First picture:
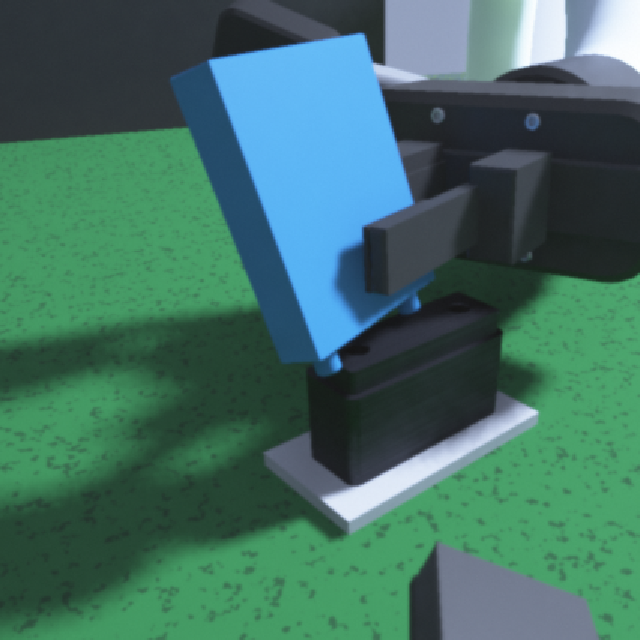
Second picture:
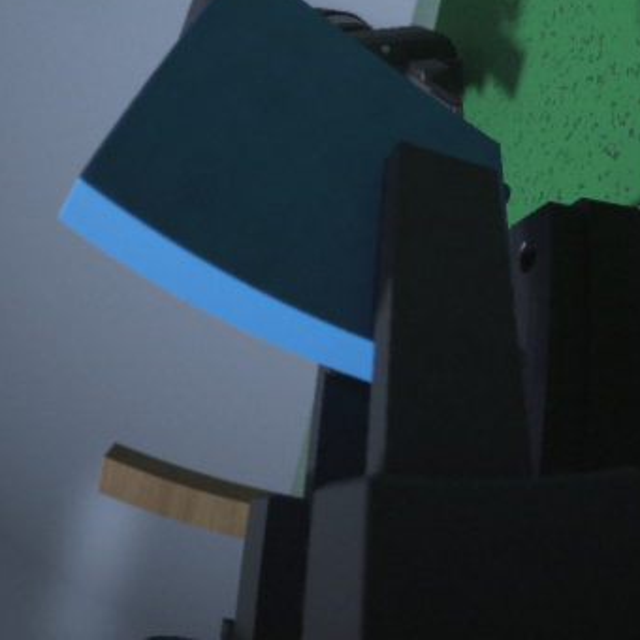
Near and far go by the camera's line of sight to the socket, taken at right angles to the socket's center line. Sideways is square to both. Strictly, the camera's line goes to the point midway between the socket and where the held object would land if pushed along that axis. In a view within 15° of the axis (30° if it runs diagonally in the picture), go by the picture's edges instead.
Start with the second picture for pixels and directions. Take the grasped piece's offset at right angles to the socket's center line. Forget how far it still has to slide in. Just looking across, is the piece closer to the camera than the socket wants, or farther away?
farther away
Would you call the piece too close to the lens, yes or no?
No
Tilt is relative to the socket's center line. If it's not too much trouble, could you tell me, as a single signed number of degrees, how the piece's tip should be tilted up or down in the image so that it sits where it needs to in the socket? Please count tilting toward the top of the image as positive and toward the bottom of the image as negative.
+10.9°
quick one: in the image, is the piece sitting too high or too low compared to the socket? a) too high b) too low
a
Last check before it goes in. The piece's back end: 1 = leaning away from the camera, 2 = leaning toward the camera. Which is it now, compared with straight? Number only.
2
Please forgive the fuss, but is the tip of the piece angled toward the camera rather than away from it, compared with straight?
No
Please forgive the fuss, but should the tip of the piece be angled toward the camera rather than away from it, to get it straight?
Yes
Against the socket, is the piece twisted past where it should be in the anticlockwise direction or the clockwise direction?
anticlockwise
